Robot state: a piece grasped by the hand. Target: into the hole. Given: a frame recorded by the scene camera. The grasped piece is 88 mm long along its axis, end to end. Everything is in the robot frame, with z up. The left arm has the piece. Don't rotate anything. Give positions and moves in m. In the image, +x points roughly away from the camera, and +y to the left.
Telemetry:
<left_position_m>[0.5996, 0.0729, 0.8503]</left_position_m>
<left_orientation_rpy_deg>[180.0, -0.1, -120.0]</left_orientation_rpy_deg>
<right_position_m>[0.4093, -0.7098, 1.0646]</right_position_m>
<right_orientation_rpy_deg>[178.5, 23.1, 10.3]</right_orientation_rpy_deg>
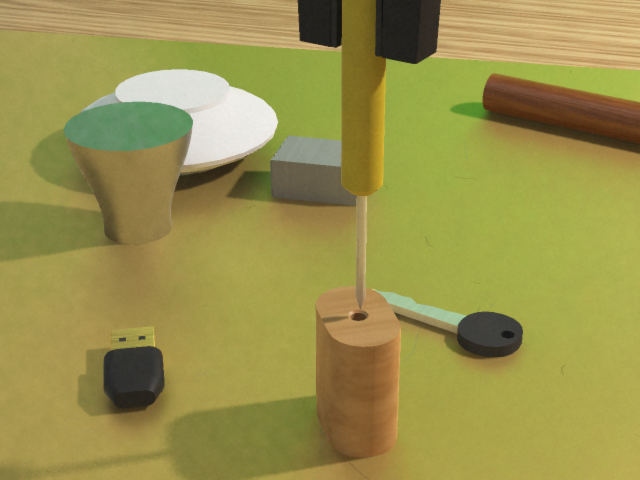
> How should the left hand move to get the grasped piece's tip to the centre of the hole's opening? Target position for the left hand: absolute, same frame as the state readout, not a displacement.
[0.5997, 0.0734, 0.8483]

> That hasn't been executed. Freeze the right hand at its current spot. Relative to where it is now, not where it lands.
[0.0000, 0.0000, 0.0000]
